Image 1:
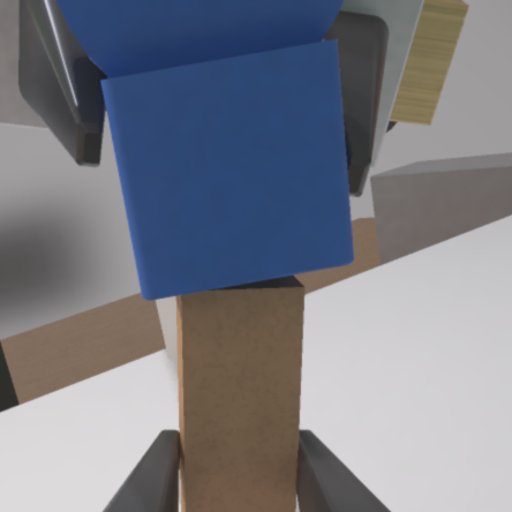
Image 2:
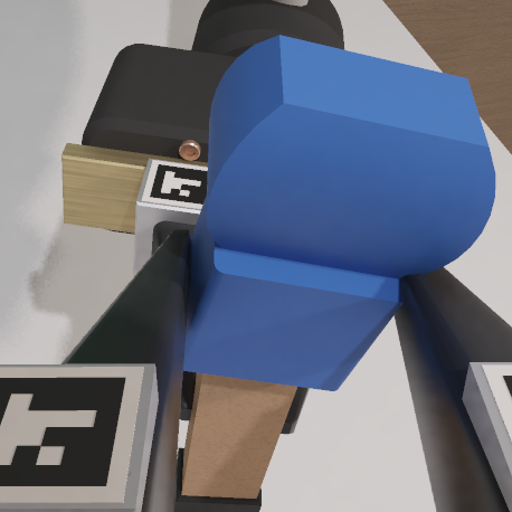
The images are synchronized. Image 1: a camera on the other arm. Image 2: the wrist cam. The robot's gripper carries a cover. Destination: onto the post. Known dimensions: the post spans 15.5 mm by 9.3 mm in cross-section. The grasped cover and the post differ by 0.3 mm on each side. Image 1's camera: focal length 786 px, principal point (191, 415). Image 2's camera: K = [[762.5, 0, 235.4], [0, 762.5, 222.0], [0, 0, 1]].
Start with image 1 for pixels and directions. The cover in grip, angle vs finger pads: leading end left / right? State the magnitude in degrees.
16° right
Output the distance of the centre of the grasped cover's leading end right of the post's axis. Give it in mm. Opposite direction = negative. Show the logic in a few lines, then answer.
Leading end at (238, 266), post at (237, 280)
Gap along the axis ≈ 2.0 mm
Pushed straight on, it lands at (238, 281)
Its miss has a component of 0.3 px right
Scale that way ≈ 7.76 px/mm
Offset = 0.3 / 7.76 = 0.0 mm
=> 0.0
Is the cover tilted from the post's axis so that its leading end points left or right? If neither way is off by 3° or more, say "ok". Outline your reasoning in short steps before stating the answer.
Leading end at (238, 266)
30 mm back along its center line: (202, 6)
If it were straight, that would be at (240, 2)
The difference has a component of 37.8 px left
At about 8.83 px/mm, that's 37.8 / 8.83 = 4.3 mm
Its tail end leans asin(4.3 / 30) = 8° that way, so its leading end points right
=> Right
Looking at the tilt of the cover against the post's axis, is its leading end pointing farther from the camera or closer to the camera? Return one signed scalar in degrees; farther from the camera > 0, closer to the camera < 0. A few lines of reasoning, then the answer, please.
If it were straight, the cover would be seen about 78° from end-on
It's seen about 77° from end-on
Its tail end leans 78 - 77 = 1° closer to the camera, so its leading end points farther from the camera
=> 1
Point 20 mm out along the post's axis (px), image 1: (239, 115)
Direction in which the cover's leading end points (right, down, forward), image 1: [0.16, 0.91, 0.39]
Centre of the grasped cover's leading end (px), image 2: (257, 326)
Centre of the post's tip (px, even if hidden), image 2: (255, 335)
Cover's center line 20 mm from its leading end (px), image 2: (298, 248)
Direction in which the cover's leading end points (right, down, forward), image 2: [-0.26, 0.64, 0.73]
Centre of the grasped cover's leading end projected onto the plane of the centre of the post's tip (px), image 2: (255, 333)
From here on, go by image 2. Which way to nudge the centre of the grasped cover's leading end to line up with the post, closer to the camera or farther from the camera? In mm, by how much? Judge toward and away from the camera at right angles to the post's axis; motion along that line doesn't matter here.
0.3 mm closer
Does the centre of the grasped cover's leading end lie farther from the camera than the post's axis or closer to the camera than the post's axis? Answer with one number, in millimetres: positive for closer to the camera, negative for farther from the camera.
-0.3
